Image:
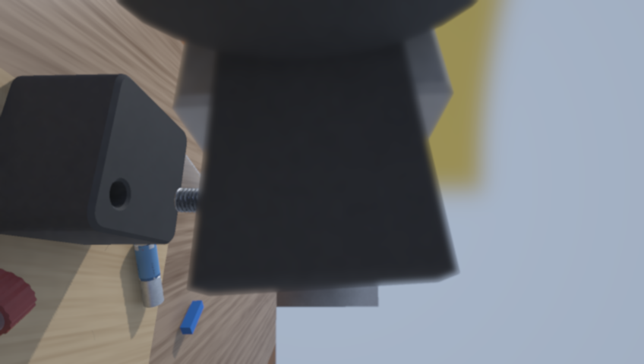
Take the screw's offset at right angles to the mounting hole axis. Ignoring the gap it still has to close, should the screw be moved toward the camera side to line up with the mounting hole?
Yes
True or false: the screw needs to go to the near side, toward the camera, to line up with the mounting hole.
True
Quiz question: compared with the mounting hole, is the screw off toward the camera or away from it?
Away from it
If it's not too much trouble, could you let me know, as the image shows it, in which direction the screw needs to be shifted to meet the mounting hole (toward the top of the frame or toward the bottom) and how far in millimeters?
Toward the top of the frame, 3.0 mm
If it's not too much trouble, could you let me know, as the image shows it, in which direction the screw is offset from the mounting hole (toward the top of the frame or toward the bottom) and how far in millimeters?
Toward the bottom of the frame, 3.0 mm
